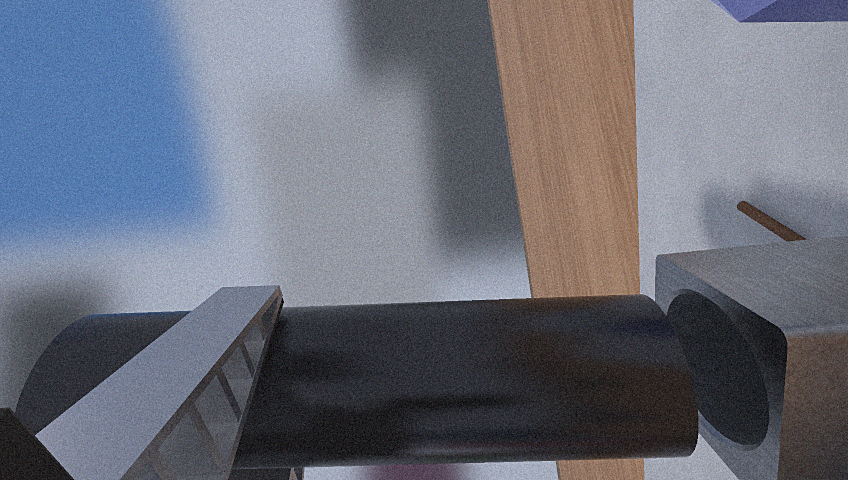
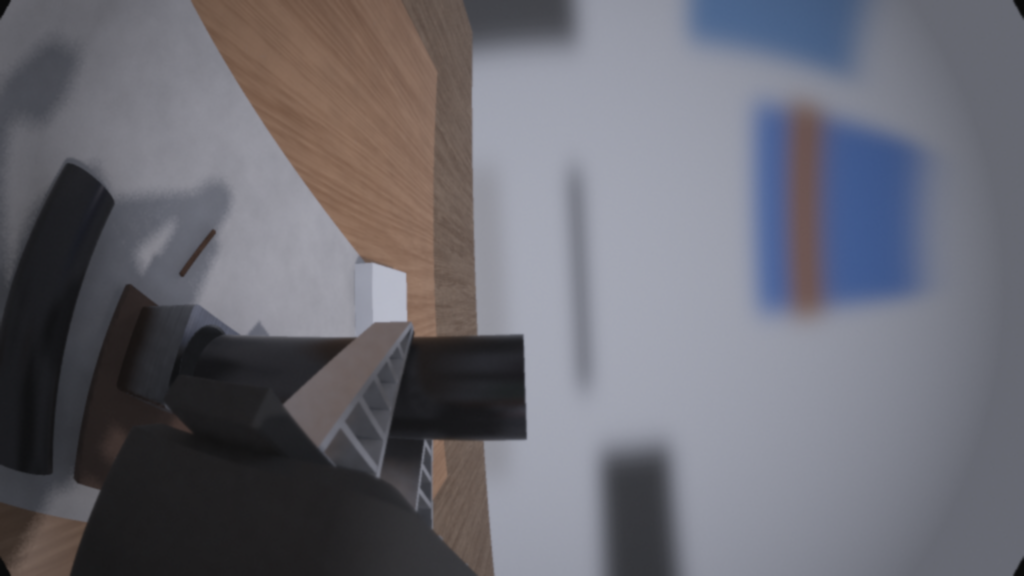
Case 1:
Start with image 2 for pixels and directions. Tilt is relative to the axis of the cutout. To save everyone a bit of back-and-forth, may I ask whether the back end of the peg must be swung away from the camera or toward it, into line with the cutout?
Toward

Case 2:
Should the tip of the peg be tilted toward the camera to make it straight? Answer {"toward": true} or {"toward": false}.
{"toward": false}

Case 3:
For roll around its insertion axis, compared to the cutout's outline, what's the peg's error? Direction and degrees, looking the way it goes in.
Clockwise 22°
